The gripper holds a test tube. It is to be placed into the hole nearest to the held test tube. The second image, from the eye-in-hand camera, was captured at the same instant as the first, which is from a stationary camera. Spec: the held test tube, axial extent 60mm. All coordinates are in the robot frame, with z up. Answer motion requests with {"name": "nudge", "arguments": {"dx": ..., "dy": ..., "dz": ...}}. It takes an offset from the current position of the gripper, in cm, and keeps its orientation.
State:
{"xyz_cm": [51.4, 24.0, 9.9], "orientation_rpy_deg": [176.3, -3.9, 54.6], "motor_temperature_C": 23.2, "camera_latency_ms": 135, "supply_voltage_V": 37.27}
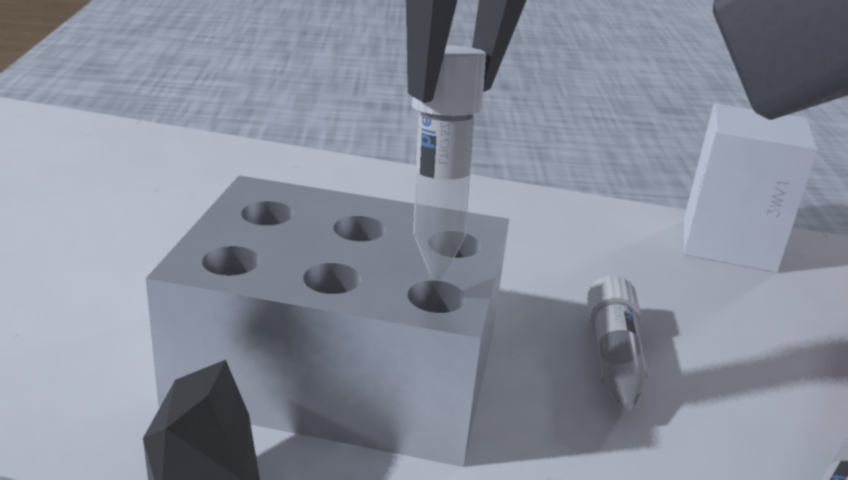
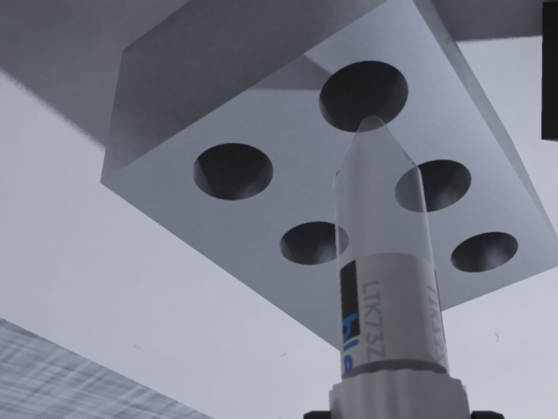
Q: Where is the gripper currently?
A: [51.4, 24.0, 9.9]
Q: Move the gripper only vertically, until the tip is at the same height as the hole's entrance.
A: {"name": "nudge", "arguments": {"dx": 0.0, "dy": 0.0, "dz": -0.6}}
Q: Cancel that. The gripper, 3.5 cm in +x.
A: {"name": "nudge", "arguments": {"dx": 3.5, "dy": 0.0, "dz": 0.0}}
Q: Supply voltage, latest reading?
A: 37.27 V
